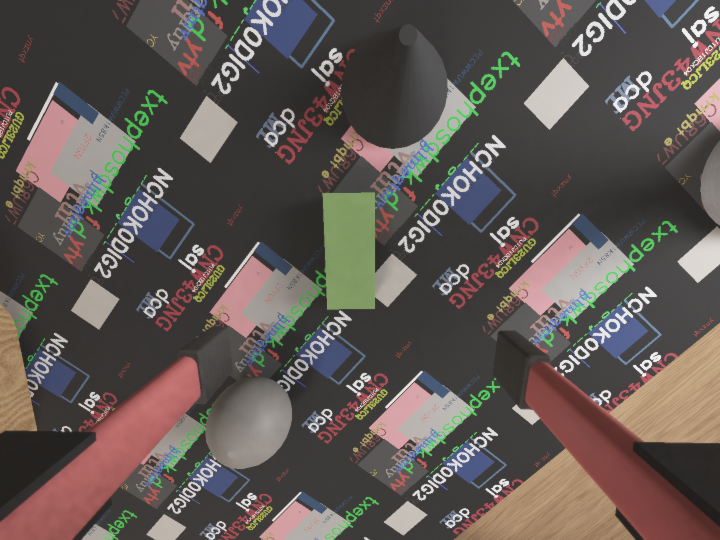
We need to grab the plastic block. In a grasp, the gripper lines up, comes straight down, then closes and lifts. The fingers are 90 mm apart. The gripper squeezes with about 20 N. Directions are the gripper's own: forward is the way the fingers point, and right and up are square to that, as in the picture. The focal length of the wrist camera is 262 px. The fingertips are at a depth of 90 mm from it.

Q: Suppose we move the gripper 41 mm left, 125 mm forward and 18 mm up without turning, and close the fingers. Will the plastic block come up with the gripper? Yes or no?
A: No

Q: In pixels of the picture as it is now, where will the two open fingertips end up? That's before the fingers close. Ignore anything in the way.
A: (256, 248) and (368, 249)

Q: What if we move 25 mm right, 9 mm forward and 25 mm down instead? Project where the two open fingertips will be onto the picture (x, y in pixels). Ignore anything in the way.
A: (311, 395) and (539, 399)
